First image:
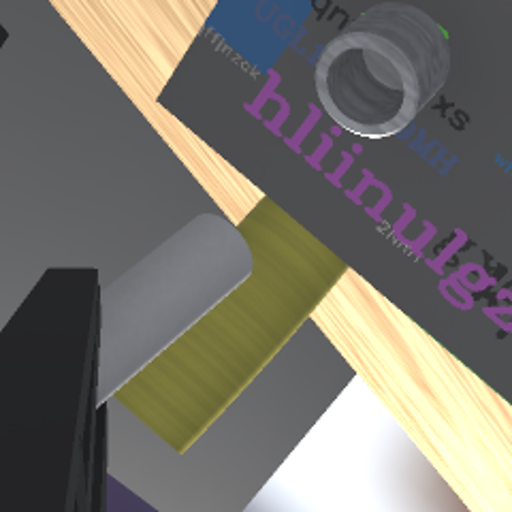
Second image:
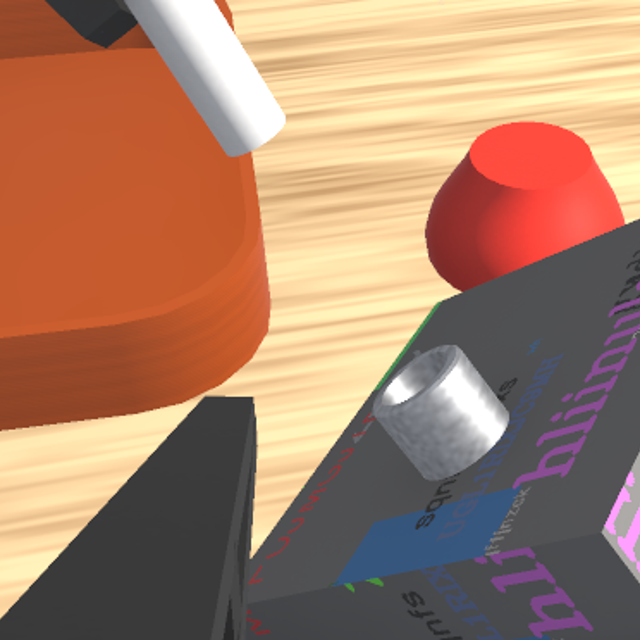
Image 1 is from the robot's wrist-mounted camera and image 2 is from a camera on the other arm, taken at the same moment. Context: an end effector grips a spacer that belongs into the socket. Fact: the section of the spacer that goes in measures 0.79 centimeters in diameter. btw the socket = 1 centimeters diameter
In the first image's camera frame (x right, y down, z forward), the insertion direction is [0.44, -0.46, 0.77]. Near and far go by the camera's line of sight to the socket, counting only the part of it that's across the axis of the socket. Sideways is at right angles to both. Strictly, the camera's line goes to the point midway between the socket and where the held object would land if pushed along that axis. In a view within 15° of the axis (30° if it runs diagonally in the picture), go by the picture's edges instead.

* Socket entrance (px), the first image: (364, 87)
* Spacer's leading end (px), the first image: (222, 247)
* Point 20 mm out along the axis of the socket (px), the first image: (291, 158)
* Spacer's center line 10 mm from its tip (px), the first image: (153, 303)
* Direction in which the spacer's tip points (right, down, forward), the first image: [0.61, -0.51, 0.60]
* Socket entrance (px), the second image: (414, 378)
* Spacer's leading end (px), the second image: (255, 135)
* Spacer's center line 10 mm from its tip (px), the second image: (206, 57)
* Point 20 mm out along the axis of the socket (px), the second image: (314, 250)
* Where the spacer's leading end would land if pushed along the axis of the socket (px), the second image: (434, 366)
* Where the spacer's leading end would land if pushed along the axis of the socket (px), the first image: (360, 109)
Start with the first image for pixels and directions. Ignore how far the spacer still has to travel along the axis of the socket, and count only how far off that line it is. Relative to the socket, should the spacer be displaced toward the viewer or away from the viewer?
Toward the viewer
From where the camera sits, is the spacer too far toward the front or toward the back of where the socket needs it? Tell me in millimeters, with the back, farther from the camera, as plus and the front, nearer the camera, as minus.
+2.7 mm
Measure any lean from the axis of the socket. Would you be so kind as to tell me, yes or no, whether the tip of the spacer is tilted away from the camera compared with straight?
No
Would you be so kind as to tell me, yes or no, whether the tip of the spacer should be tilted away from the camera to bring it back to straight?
Yes
